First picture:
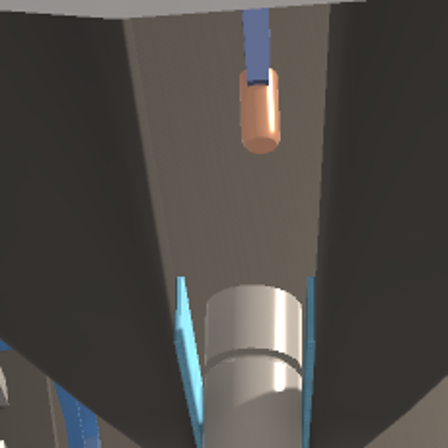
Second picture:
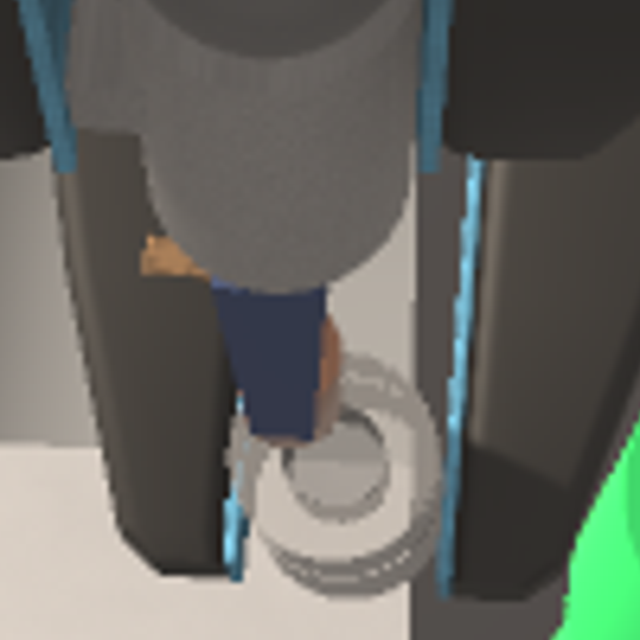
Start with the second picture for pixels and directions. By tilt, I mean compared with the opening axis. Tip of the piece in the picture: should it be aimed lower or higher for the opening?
higher

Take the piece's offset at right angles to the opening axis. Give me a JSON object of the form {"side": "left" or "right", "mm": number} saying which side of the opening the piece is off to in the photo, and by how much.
{"side": "left", "mm": 0.9}

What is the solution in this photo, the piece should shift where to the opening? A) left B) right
B

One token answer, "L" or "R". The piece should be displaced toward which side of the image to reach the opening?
R

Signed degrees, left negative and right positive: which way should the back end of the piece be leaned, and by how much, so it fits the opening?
-3°

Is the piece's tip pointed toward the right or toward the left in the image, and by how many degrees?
Toward the left, 3°

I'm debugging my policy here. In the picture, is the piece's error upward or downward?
Downward

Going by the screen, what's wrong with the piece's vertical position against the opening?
It's low

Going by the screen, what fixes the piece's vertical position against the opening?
Bring it higher
